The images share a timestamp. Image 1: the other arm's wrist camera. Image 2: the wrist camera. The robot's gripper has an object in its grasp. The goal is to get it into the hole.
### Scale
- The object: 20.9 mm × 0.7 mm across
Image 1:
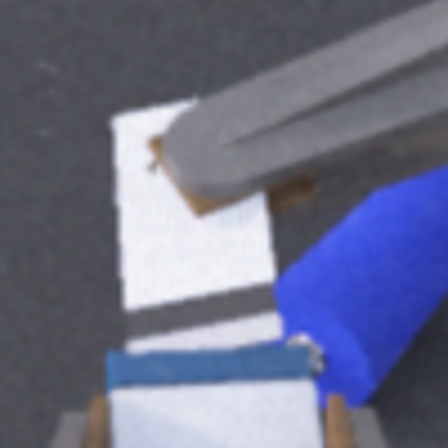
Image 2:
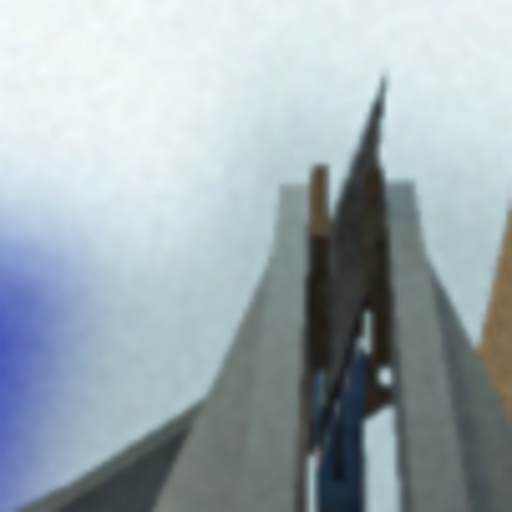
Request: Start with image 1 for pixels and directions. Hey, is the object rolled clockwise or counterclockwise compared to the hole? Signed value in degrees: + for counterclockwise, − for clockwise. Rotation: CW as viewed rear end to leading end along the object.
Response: -16

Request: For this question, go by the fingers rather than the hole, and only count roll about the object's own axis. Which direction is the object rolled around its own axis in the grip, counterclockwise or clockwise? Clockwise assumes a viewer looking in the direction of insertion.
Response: clockwise

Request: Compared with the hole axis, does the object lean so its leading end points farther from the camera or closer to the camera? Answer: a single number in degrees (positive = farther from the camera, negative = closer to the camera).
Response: -3

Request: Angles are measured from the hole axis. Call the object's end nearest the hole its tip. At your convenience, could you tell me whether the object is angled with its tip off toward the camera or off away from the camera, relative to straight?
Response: Toward
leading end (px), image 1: [205, 353]
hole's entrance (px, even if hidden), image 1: [207, 360]
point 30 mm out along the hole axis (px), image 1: [188, 186]
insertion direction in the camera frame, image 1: [0.13, 0.84, -0.53]
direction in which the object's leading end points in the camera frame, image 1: [0.12, 0.81, -0.57]
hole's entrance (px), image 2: [339, 407]
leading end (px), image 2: [339, 400]
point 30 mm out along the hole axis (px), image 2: [339, 242]
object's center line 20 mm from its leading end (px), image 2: [348, 295]
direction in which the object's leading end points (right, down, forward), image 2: [-0.10, 0.73, 0.67]
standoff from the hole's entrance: 1.2 mm
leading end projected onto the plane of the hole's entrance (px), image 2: [339, 406]
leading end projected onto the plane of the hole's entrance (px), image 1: [206, 361]
